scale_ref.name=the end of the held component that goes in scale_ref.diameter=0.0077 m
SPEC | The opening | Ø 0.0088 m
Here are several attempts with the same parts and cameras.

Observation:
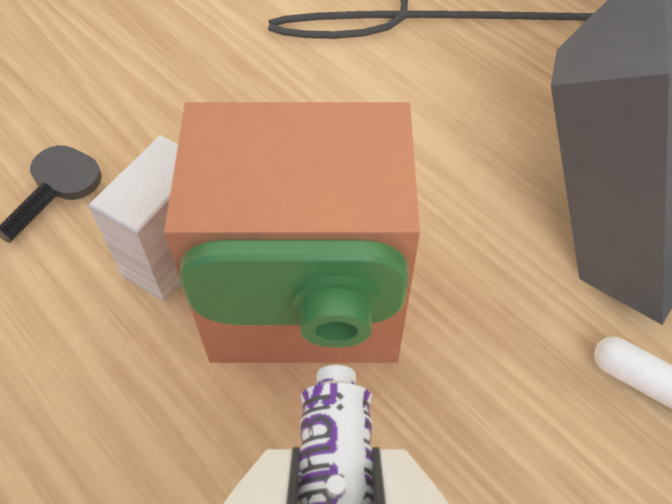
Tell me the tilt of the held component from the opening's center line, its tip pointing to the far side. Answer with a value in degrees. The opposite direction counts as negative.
0.0
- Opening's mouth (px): [336, 332]
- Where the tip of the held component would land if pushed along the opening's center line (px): [336, 332]

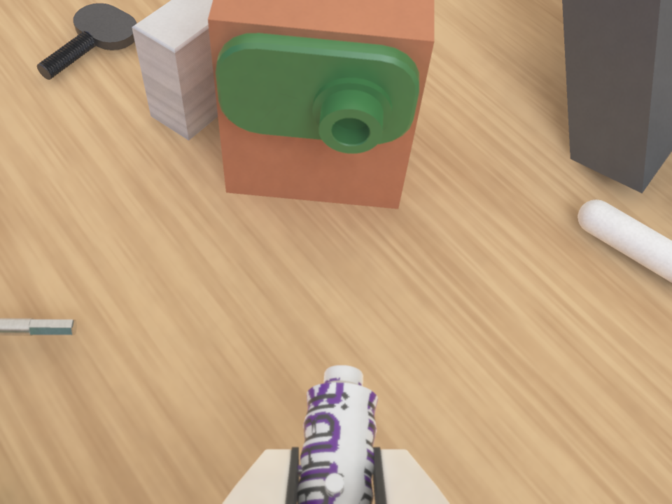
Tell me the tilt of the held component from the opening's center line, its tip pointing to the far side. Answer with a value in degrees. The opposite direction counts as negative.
0.0
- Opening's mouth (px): [350, 132]
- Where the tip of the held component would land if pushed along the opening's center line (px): [359, 164]

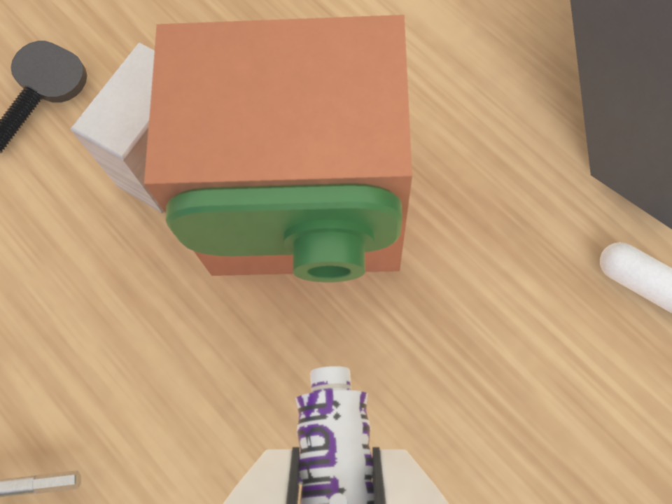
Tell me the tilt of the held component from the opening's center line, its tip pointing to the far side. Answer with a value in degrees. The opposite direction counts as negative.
2.1
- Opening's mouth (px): [329, 272]
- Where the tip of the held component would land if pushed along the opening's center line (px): [329, 272]
